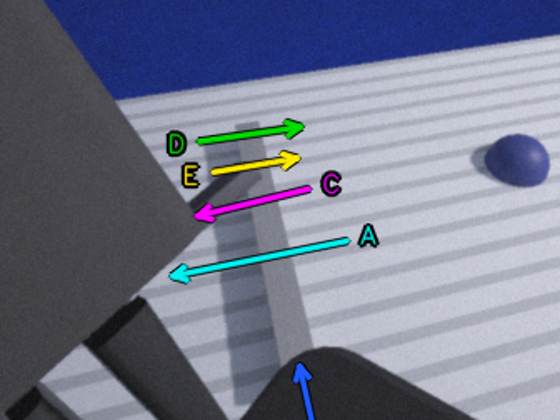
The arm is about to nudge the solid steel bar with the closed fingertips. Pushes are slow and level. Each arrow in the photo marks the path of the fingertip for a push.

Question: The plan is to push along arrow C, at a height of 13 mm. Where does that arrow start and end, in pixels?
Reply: From (308, 188) to (197, 216)

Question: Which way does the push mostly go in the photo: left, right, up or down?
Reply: left

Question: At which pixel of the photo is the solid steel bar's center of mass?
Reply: (269, 233)

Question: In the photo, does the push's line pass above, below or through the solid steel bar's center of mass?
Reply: Above it

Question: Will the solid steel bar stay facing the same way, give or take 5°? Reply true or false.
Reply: false
